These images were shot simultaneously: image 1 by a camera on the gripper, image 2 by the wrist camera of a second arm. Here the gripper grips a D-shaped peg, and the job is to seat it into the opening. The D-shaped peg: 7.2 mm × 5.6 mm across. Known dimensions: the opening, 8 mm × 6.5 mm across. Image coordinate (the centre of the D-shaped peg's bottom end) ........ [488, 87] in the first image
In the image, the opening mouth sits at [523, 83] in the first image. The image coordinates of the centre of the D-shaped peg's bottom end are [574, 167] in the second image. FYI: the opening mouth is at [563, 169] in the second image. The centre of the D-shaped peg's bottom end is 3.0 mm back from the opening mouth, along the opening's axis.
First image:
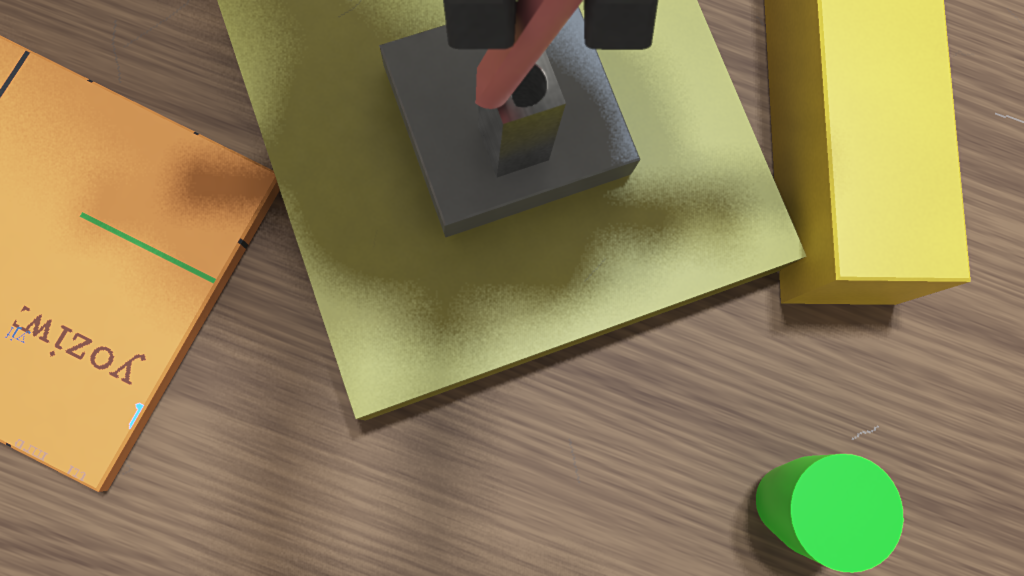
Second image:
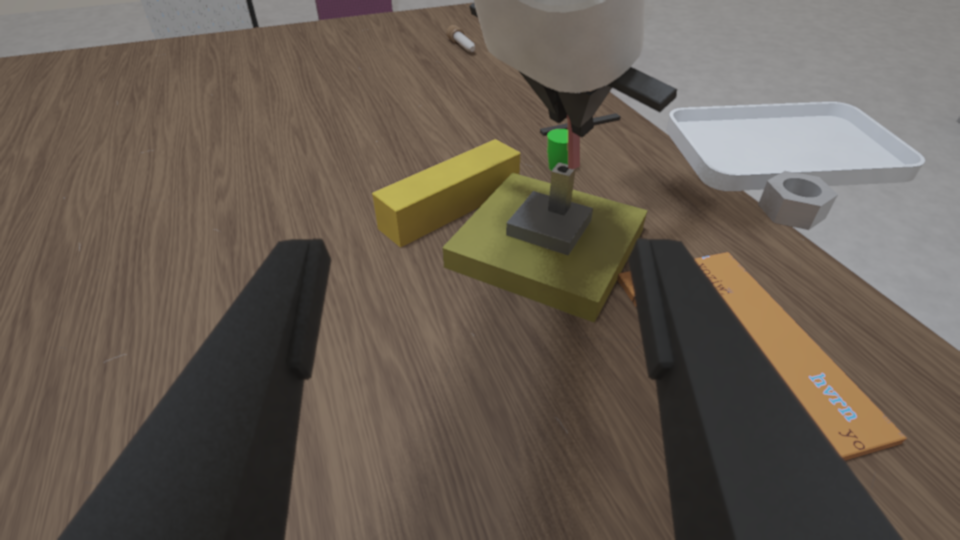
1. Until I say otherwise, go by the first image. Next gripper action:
Swing the D-shaped peg's rear end 12 degrees to the left, pivoting on its bottom. Turn it 21 degrees anticlockwise, as seen from its rear end. Move the D-shaped peg 5.6 mm to the right and 2.7 mm away from the viewer. Then push it straight in.
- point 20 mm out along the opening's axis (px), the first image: [532, 25]
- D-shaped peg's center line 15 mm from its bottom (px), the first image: [512, 51]
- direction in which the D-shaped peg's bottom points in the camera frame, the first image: [-0.26, 0.11, 0.96]
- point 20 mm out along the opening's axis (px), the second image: [567, 138]
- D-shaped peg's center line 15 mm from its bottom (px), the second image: [573, 142]
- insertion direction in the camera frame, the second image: [0.00, 0.75, 0.66]
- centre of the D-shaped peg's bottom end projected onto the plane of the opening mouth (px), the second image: [573, 171]
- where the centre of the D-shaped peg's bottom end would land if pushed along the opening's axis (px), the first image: [487, 95]
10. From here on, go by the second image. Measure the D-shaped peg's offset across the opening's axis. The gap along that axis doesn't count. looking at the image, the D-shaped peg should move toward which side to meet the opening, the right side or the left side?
the left side
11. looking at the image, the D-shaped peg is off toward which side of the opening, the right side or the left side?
the right side
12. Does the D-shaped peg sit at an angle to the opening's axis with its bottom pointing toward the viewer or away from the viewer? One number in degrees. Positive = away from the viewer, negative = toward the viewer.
-10
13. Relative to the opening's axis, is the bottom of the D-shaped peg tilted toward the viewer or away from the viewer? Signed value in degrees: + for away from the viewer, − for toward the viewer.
-10
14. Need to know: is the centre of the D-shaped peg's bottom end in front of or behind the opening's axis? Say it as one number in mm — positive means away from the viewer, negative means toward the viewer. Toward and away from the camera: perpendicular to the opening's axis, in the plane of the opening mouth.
-1.9
